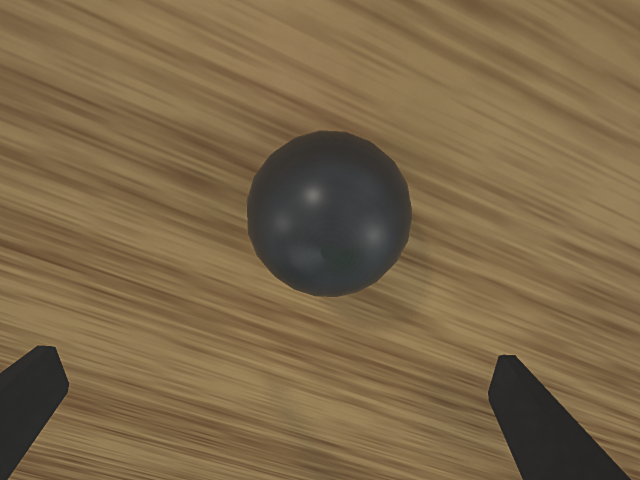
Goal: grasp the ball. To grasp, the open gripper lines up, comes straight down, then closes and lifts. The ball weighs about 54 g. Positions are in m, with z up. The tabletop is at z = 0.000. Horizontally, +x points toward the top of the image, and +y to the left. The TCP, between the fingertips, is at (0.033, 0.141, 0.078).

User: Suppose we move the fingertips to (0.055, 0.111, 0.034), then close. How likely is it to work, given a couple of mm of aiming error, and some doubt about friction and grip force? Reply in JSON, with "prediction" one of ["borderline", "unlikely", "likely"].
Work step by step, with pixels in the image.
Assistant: Open fingertips: (215, 216) and (541, 222)
Their height above the table: 0.034 m
Way in: clear.
The fingers overlap it by 0.022 m from their tips.
Width at the pads: 0.052 m
Once gripped, the pads press on it about 10° from head-on.
Weight: about 54 g
Center of mass: (328, 214), 0.001 m horizontally from the middle of where it's gripped
The pads can hold that.
Answer: {"prediction": "likely"}
